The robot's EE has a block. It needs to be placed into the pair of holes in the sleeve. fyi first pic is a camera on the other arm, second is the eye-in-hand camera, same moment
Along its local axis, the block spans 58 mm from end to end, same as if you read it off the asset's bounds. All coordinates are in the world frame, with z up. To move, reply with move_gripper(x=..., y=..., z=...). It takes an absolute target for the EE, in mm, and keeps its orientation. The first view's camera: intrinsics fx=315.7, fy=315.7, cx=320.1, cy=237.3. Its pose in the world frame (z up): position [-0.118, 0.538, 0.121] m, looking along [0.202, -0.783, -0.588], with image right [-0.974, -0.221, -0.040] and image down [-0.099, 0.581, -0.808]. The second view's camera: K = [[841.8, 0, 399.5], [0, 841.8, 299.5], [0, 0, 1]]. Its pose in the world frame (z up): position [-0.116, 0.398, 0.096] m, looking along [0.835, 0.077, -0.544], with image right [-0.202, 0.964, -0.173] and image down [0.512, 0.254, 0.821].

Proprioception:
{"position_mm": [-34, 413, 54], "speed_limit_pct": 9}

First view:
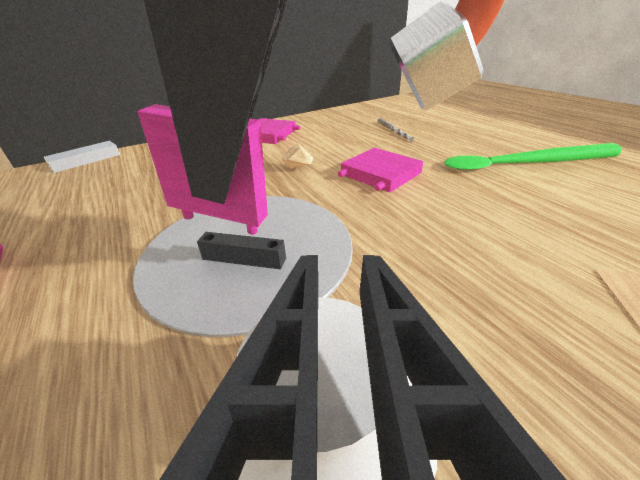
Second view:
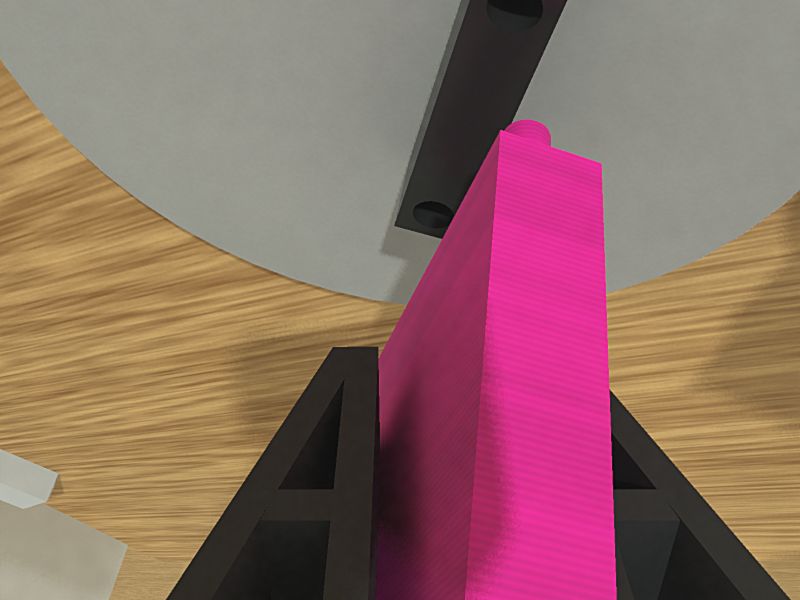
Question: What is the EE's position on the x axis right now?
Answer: -34
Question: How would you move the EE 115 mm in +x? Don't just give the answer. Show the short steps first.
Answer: Now at [-34, 413, 54]
Move by [115, 0, 0]
x: -34 + 115 = 81
y: 413 + 0 = 413
z: 54 + 0 = 54
=> move_gripper(x=81, y=413, z=54)
